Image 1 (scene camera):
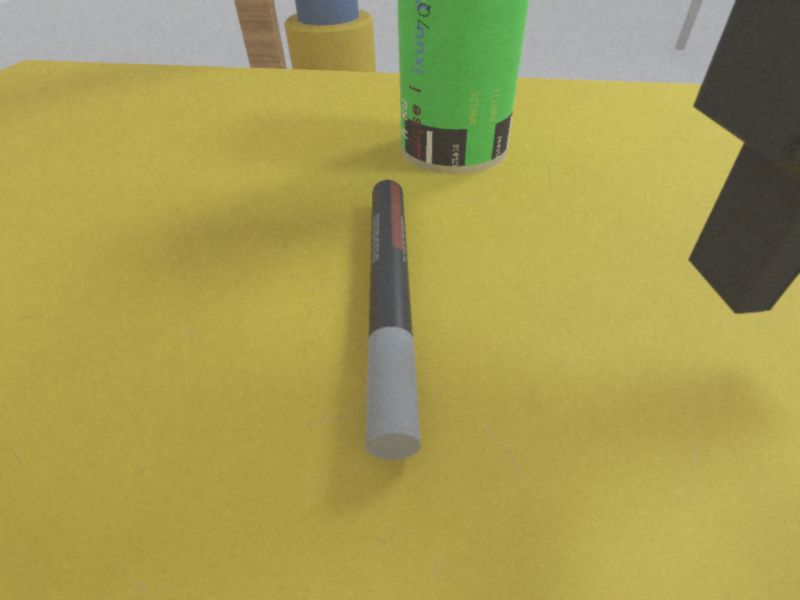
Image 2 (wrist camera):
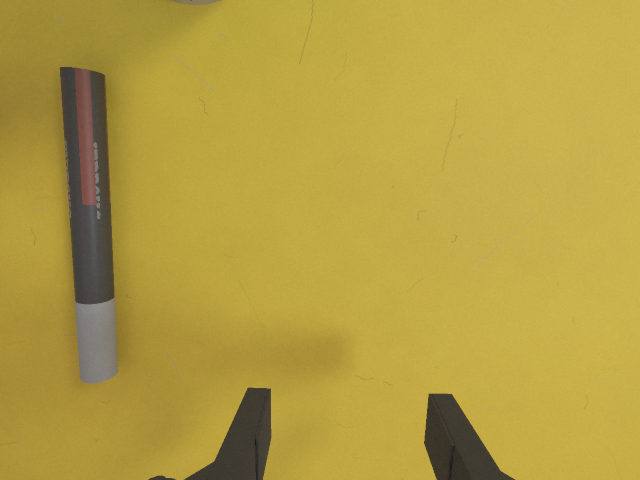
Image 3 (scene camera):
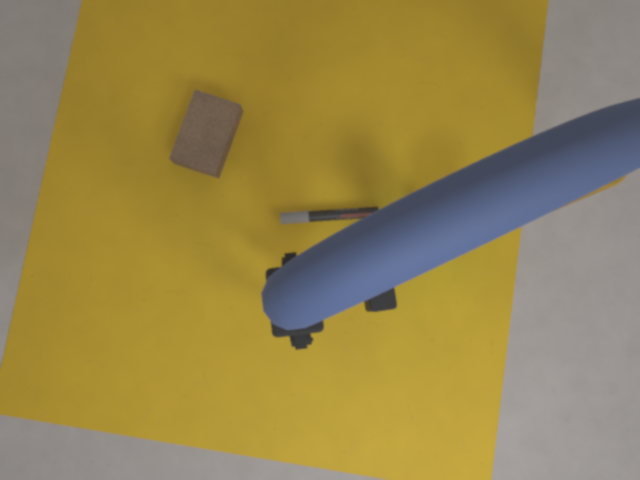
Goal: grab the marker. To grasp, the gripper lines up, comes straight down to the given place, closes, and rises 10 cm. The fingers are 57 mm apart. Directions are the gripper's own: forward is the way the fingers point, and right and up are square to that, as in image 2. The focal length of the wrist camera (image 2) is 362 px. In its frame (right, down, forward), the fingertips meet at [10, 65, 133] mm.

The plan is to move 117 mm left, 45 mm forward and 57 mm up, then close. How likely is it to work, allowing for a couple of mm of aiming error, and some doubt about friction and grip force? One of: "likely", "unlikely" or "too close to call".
likely

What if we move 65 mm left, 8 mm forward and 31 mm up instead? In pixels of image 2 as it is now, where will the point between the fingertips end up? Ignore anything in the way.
[175, 323]

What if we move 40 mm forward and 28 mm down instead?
[341, 410]

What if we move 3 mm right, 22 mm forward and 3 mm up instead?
[353, 373]

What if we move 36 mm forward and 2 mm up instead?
[344, 358]
